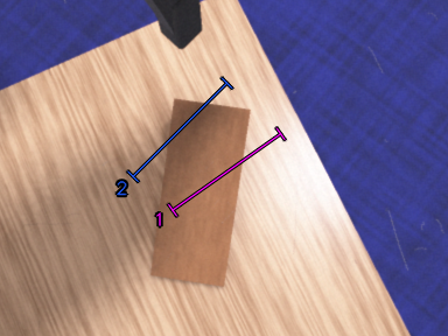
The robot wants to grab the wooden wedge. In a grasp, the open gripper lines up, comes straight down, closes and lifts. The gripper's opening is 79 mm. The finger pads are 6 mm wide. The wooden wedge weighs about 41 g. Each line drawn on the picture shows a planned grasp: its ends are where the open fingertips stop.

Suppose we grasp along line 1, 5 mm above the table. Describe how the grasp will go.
A finger hits the wooden wedge on the way in.
